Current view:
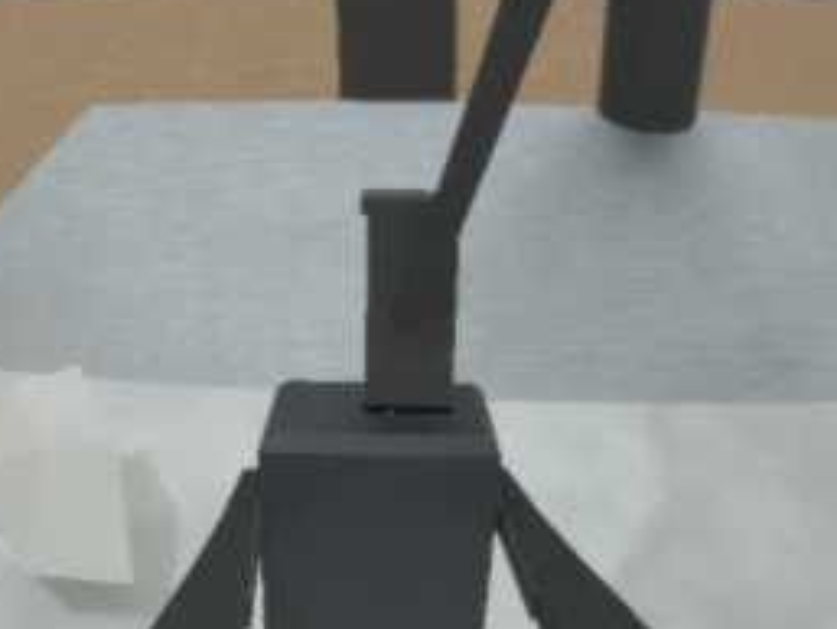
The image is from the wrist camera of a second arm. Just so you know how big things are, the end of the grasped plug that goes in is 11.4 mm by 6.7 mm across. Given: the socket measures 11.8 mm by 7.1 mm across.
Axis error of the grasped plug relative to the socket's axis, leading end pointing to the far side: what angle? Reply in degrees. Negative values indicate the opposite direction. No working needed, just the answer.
0
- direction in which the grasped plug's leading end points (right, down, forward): [0.00, 0.98, 0.20]
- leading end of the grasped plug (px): (407, 397)
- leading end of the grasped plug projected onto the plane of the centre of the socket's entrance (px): (407, 403)
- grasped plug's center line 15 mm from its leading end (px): (411, 287)
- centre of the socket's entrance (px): (407, 403)

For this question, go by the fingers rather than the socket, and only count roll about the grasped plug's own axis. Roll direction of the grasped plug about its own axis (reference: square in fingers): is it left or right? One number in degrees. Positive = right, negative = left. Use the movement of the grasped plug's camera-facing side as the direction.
10

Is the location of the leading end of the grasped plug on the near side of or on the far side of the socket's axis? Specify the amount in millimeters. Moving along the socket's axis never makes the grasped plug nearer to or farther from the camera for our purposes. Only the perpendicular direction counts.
0.0 mm
